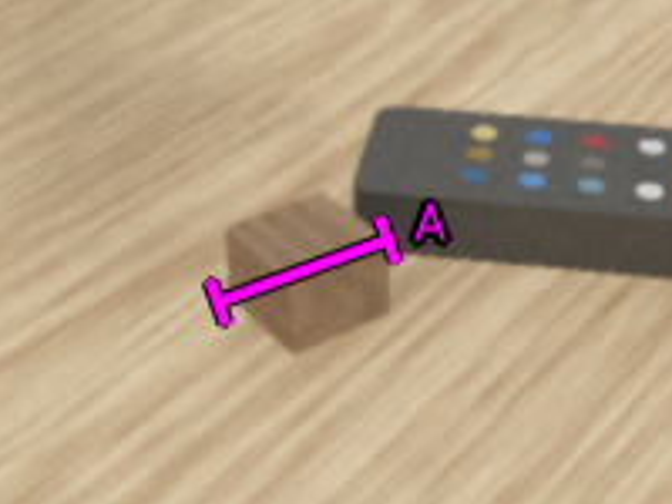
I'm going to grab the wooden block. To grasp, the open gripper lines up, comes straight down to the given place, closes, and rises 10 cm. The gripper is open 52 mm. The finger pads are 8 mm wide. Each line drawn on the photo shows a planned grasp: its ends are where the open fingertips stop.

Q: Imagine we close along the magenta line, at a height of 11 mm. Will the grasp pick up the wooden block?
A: Yes.
